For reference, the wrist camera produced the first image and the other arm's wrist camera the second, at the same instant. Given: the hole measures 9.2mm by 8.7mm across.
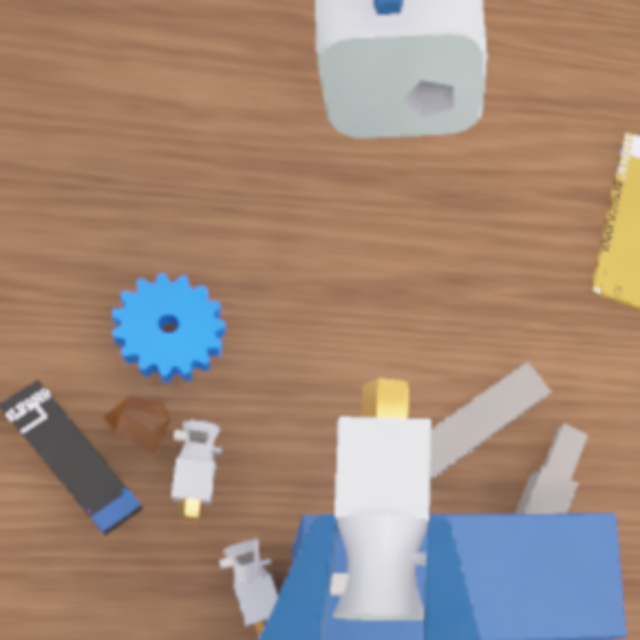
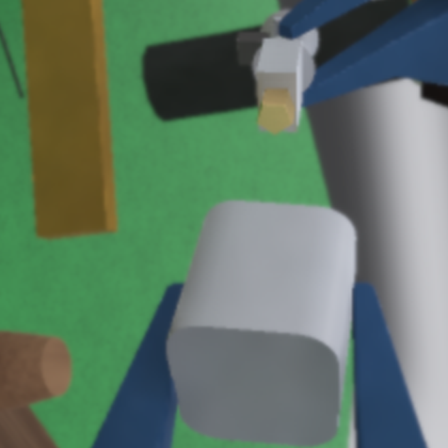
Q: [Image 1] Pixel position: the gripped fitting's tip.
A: (387, 385)
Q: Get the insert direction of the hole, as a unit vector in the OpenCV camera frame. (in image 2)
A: [-0.11, 0.72, -0.68]
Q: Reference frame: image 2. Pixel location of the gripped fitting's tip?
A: (274, 118)
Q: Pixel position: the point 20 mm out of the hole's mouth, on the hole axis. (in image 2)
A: (283, 167)
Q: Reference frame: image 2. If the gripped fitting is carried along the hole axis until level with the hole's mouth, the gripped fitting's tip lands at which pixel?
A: (231, 282)
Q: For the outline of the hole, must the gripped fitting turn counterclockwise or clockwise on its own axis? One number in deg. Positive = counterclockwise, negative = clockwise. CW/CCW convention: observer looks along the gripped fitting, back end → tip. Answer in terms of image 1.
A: 0
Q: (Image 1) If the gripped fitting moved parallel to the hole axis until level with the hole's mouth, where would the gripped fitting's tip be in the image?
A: (374, 127)
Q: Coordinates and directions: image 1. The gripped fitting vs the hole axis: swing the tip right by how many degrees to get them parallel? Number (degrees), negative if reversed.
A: -5
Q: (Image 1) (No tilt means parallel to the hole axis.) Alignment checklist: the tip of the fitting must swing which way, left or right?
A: left
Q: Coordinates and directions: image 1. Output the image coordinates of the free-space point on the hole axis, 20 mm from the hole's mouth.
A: (437, 204)
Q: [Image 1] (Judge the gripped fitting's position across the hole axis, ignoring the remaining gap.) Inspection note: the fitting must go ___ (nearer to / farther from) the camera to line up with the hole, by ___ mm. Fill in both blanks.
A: Nearer to, 6.5 mm
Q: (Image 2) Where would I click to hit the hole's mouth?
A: (265, 243)
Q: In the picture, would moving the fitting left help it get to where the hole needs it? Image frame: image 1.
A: No
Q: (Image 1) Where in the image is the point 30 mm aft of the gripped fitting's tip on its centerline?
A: (381, 567)
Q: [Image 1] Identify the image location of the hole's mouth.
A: (430, 98)
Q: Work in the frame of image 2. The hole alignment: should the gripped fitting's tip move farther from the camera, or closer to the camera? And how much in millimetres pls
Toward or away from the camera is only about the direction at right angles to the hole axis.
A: closer, 11.2 mm
